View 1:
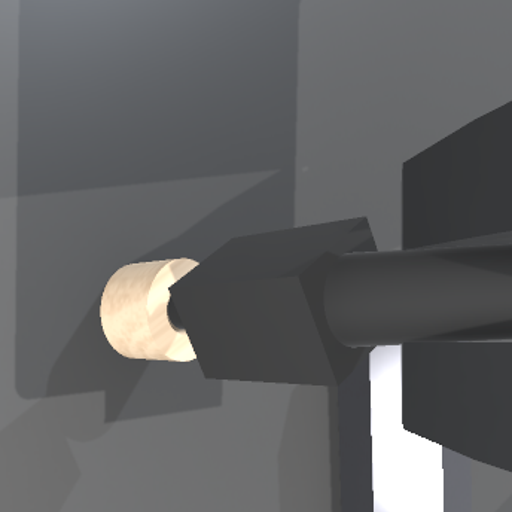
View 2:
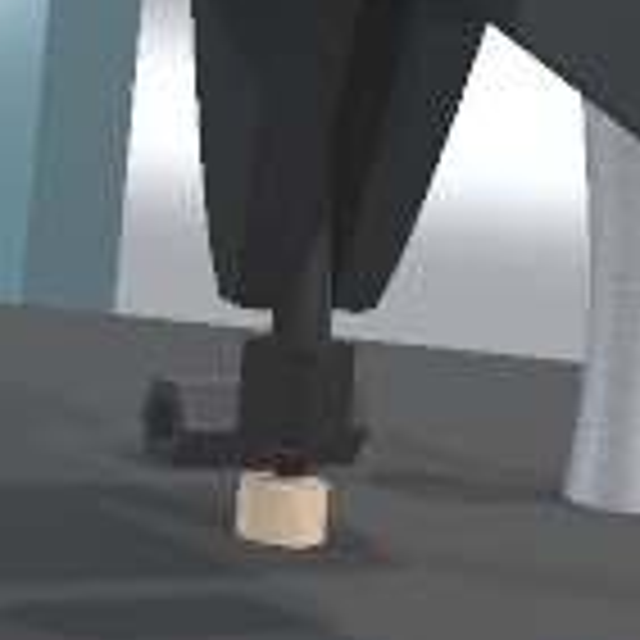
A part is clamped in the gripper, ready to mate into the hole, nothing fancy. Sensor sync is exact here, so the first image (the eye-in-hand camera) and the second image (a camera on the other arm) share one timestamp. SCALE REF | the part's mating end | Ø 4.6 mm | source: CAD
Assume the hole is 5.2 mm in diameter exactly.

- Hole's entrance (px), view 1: (184, 310)
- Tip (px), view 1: (181, 309)
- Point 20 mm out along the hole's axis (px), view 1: (375, 305)
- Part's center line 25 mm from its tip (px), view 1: (450, 294)
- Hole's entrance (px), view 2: (284, 480)
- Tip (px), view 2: (290, 475)
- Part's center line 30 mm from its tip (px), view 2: (305, 250)
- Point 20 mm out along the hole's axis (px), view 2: (297, 331)
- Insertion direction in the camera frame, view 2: [-0.09, 1.00, -0.03]
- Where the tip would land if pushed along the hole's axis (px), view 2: (290, 483)
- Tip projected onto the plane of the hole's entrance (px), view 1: (173, 309)
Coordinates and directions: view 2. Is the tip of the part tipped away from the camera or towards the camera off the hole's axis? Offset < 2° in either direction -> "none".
none
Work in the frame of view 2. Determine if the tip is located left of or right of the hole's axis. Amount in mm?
Right, 0.8 mm
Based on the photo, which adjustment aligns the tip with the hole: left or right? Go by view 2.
Left
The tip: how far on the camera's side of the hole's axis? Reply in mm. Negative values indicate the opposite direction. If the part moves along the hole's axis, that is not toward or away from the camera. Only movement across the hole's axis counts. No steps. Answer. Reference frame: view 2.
1.5
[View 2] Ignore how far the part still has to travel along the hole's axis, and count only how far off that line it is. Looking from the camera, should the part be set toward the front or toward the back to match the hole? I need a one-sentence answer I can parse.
It should be set toward the back.
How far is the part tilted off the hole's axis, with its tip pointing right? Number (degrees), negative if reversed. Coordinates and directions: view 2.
1
